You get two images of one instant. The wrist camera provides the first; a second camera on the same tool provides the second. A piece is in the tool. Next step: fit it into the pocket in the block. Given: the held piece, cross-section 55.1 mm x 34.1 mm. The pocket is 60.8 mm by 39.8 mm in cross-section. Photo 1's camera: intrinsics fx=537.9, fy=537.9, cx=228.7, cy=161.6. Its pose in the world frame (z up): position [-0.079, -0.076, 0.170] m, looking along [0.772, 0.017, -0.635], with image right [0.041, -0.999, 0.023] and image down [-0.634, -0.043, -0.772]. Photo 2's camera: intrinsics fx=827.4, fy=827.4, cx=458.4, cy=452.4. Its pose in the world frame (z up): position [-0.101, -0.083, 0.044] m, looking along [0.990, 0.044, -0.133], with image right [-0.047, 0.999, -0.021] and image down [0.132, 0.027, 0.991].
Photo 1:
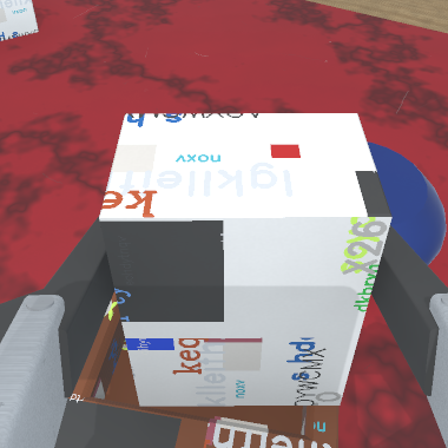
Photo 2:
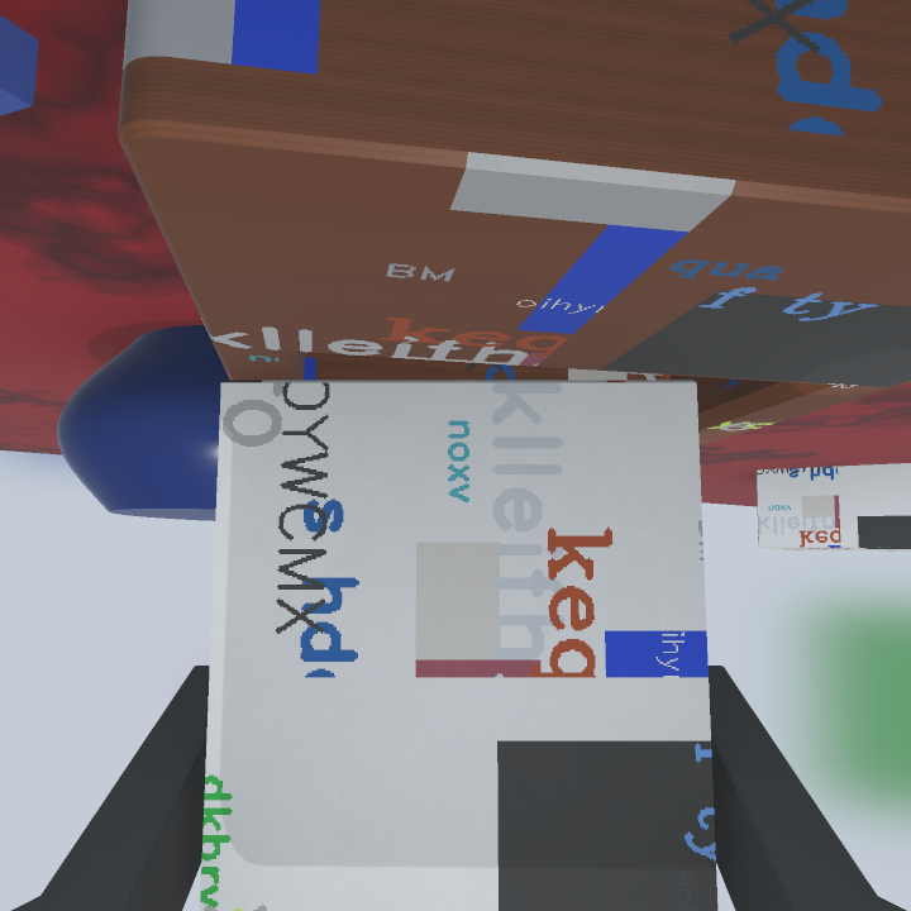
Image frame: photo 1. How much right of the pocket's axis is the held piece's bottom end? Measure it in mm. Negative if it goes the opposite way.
9

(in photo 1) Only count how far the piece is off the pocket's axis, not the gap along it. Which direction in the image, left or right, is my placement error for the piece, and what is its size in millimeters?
Right, 9 mm

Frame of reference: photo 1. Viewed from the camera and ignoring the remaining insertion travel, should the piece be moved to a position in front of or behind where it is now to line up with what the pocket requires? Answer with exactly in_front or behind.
behind

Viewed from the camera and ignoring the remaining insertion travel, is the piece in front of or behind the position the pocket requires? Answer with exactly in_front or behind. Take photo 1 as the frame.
in_front

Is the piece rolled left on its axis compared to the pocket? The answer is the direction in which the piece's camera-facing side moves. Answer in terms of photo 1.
No

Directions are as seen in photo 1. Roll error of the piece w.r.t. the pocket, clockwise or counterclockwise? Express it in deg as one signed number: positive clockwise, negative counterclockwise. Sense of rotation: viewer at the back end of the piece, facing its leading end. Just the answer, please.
-10

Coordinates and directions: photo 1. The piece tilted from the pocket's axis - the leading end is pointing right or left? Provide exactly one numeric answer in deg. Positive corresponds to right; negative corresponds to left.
1

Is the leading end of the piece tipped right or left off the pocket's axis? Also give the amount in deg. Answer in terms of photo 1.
Right, 1°
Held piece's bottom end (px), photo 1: [238, 350]
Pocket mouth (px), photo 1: [209, 347]
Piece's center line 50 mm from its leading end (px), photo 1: [241, 237]
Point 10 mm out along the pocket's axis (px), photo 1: [209, 328]
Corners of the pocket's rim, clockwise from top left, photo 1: [132, 280], [312, 308], [306, 431], [89, 393]
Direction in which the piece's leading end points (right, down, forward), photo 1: [0.00, 0.77, 0.64]
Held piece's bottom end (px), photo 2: [458, 407]
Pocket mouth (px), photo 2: [523, 404]
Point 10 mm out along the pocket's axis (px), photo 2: [522, 476]
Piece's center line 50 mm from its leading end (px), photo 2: [458, 791]
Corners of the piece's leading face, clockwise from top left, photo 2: [221, 379], [696, 379], [634, 428], [283, 428]
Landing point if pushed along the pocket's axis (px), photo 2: [459, 401]
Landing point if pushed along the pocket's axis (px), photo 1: [238, 351]
